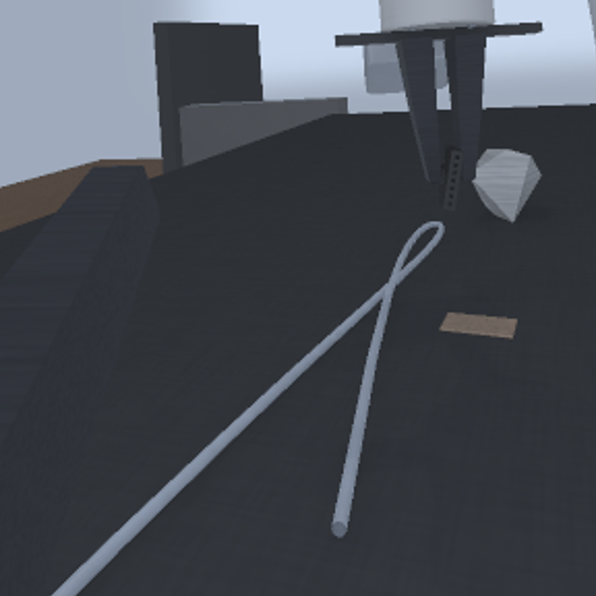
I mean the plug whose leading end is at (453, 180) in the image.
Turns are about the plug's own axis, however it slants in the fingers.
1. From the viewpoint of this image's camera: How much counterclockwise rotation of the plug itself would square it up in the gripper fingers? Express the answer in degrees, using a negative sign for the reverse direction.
13.8
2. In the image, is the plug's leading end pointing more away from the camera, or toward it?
toward
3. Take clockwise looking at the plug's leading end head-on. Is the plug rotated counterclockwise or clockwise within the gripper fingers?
clockwise
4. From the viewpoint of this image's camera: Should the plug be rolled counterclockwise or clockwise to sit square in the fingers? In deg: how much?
13.8 degrees counterclockwise
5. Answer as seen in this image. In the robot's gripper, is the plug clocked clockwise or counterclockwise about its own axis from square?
clockwise
